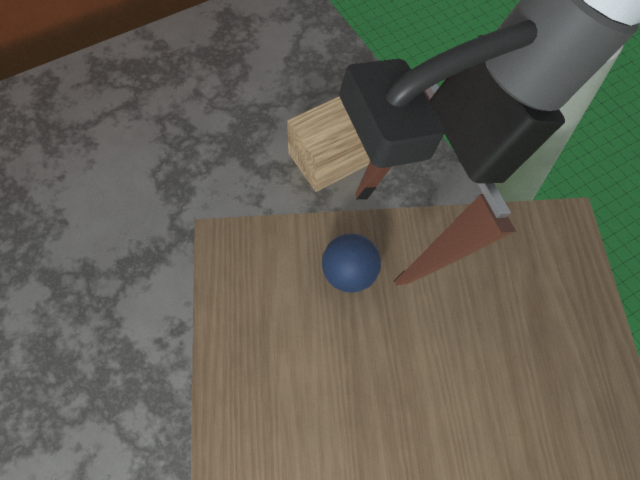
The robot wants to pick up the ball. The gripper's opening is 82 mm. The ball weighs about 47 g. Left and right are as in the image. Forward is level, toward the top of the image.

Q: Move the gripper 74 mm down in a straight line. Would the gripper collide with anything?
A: Yes
